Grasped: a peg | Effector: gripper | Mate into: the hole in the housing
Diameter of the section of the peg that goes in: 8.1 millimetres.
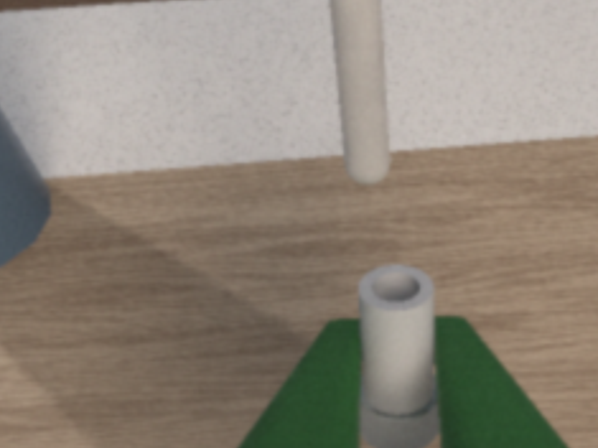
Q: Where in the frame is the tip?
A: x=368, y=180

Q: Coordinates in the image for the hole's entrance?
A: x=395, y=286

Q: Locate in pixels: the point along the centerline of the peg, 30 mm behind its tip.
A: x=357, y=21

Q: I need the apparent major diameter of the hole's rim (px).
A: 48 px

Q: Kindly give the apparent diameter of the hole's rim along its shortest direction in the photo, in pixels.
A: 29 px

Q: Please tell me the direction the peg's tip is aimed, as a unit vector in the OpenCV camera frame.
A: [0.05, 0.87, 0.50]

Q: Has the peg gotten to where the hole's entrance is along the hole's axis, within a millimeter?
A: no

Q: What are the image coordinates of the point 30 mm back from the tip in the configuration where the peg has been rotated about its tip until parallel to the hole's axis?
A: x=362, y=16

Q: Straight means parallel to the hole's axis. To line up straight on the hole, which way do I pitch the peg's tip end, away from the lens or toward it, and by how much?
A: Toward the lens, 4°

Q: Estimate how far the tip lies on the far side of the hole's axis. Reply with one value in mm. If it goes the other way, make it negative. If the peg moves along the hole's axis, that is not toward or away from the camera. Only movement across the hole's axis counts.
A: -0.8
